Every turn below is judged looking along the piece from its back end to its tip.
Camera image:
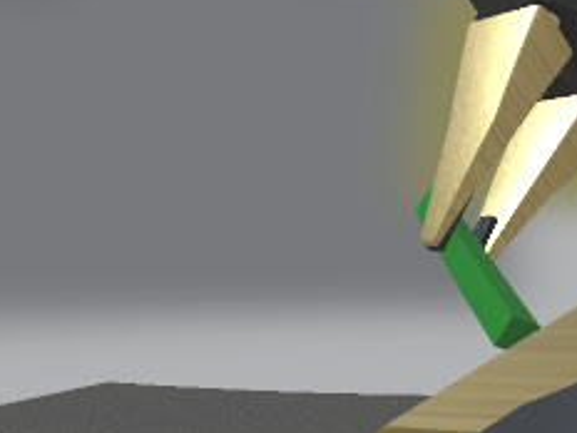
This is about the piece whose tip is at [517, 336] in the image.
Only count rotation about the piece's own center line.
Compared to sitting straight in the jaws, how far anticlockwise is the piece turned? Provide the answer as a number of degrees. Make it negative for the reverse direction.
-17.9
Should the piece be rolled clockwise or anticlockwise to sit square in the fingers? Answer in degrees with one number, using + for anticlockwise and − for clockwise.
17.9
